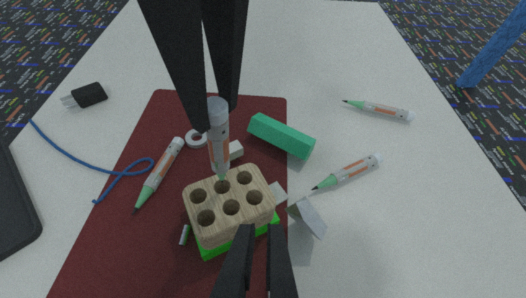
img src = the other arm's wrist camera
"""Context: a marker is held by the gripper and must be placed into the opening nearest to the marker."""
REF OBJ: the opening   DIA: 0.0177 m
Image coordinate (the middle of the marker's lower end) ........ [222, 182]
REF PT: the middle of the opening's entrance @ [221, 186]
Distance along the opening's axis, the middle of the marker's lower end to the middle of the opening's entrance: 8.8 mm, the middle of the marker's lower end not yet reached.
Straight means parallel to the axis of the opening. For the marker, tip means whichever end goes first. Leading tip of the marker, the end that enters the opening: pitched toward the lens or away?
Away
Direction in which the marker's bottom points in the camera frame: [-0.10, 0.52, 0.85]
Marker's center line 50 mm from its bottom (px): [219, 158]
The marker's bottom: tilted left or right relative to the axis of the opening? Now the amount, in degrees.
Left, 1.8°
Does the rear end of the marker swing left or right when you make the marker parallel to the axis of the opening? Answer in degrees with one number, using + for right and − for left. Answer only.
-1.8
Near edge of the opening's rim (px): [223, 193]
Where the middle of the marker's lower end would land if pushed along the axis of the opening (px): [222, 186]
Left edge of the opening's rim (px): [213, 188]
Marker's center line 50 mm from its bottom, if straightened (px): [217, 153]
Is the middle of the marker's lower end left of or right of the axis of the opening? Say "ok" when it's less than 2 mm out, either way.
ok
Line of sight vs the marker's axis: 23.8°
